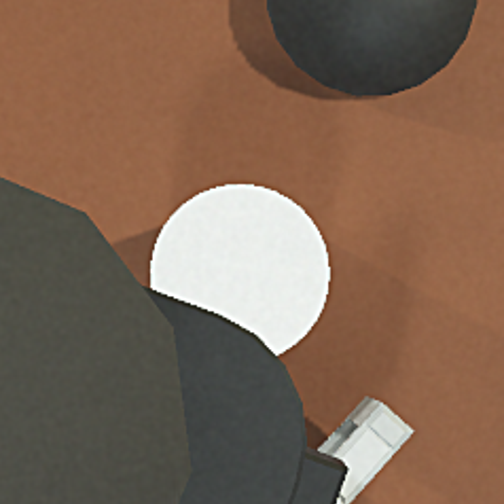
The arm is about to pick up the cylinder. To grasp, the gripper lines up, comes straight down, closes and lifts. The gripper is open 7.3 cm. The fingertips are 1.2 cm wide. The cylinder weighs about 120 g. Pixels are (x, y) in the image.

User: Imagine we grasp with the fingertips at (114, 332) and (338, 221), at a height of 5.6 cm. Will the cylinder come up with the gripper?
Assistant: Yes
